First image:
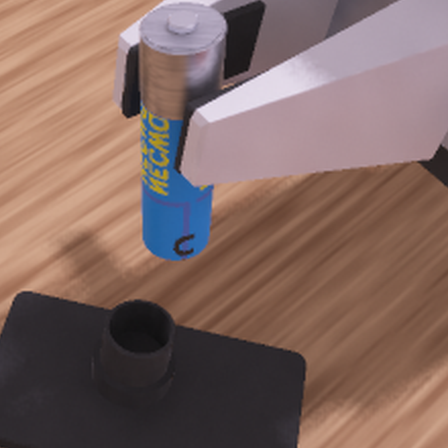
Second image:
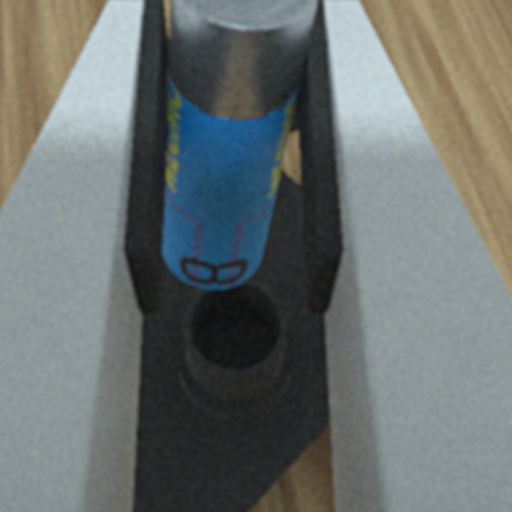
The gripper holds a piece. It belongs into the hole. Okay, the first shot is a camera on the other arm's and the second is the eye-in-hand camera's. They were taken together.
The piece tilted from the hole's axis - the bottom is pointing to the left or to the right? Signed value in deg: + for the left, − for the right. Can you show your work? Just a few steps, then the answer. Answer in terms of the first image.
Bottom at (175, 236)
50 mm back along its center line: (182, 25)
If it were straight, that would be at (221, 28)
The difference has a component of 38.9 px to the left
At about 6.17 px/mm, that's 38.9 / 6.17 = 6.3 mm
Its rear end leans asin(6.3 / 50) = 7° that way, so its bottom points to the right
So: -7
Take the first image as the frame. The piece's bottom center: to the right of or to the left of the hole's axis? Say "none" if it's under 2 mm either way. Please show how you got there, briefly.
Bottom at (175, 236), hole at (140, 327)
Gap along the axis ≈ 36.6 mm
Pushed straight in, it lands at (154, 333)
Its miss has a component of 14.5 px to the right
Scale that way ≈ 3.93 px/mm
Offset = 14.5 / 3.93 = 3.7 mm
So: right
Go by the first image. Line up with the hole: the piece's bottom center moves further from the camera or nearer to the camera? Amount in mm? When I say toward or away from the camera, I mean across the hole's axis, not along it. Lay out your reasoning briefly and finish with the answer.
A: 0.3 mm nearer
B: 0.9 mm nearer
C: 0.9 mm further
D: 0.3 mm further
The first image: bottom at (175, 236), hole at (140, 327)
The second image: bottom at (212, 245), hole at (235, 324)
Let g be the gap along the axis, d the offset away from the first image's camera, and s the offset to the right in the first image
s ≈ 3.7 mm
In the first image it looks 20.7 mm out along the axis: 0.59 g + 0.81 d - 0.01 s = 20.7
In the second image it looks 10.8 mm out along the axis: 0.35 g - 0.65 d - 0.68 s = 10.8
Solving: g = 36.4 mm, d = -0.9 mm
So: C
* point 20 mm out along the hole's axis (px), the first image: (150, 278)
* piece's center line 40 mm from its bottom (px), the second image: (237, 47)
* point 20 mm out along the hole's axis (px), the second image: (235, 279)
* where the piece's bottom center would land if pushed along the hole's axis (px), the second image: (216, 335)
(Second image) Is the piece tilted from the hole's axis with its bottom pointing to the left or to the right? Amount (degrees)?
left, 5°
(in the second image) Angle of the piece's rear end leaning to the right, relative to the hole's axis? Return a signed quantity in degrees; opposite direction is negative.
5
